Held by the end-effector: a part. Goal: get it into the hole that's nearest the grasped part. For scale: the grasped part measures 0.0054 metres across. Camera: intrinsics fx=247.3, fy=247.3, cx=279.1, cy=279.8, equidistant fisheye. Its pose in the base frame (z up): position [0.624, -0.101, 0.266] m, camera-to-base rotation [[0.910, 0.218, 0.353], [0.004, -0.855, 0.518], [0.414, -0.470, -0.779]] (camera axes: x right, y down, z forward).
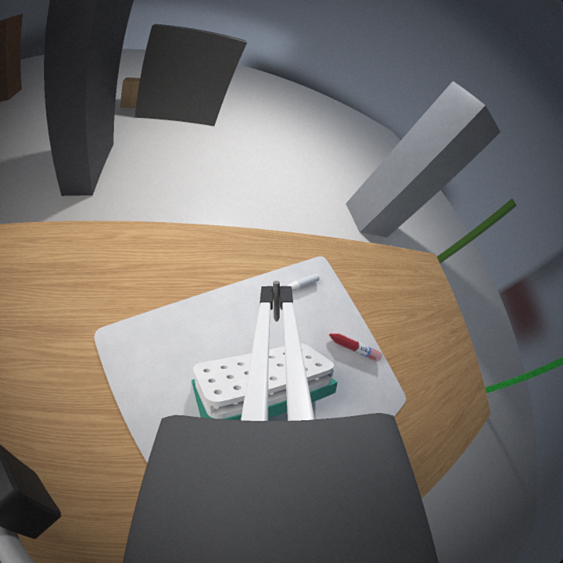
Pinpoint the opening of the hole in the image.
(273,378)
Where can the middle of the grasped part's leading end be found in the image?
(276,320)
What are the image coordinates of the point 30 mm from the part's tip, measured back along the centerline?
(276,289)
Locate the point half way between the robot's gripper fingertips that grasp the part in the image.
(276,289)
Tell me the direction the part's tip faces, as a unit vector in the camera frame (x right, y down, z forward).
[0.00, 0.89, 0.45]
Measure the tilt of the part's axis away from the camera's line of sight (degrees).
54 degrees
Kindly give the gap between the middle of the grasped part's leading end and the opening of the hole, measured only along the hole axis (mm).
58 mm
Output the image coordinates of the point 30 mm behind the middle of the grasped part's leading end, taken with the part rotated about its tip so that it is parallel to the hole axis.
(278,285)
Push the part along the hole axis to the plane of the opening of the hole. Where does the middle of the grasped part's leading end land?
(273,377)
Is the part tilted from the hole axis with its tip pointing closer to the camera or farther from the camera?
farther
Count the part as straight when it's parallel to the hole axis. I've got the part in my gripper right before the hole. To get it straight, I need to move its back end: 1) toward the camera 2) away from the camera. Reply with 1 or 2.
2
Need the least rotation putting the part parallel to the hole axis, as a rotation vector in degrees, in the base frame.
[-12, 3, -7]
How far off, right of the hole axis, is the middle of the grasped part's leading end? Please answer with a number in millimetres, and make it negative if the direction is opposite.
0
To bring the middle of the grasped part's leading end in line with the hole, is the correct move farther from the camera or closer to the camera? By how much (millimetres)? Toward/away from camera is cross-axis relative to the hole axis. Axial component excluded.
closer, 1 mm
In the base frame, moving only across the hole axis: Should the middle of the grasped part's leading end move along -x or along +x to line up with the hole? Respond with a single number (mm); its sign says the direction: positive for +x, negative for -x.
0
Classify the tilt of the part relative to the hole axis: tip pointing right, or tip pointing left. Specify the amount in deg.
right, 3 degrees
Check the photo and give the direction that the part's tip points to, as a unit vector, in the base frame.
[0.36, -0.53, -0.77]
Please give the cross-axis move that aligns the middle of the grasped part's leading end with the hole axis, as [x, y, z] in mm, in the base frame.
[-0.5, -0.5, 0.3]
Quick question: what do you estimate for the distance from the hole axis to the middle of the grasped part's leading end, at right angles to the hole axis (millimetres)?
1 mm
